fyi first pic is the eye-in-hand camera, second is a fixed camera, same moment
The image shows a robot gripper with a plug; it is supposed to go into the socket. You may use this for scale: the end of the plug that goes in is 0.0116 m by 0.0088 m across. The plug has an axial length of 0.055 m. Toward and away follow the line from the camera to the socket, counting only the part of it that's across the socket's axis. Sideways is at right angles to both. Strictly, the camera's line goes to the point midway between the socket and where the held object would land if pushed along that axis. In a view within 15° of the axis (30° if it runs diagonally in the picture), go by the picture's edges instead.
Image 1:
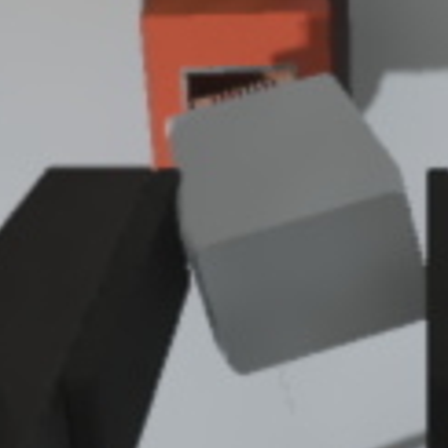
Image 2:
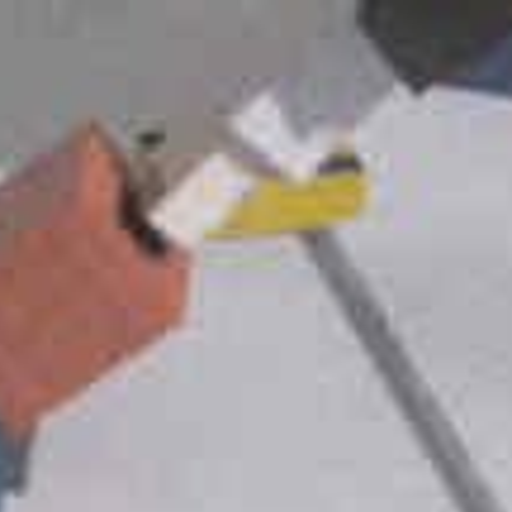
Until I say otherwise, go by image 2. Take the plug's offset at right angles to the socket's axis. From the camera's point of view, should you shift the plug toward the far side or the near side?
The near side

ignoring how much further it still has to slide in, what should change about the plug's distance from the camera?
make it closer

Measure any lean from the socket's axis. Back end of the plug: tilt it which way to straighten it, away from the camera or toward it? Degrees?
Toward the camera, 5.2°

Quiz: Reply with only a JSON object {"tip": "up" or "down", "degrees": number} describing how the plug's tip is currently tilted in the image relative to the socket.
{"tip": "down", "degrees": 10.1}

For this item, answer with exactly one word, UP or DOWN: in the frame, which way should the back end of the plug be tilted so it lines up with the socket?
DOWN
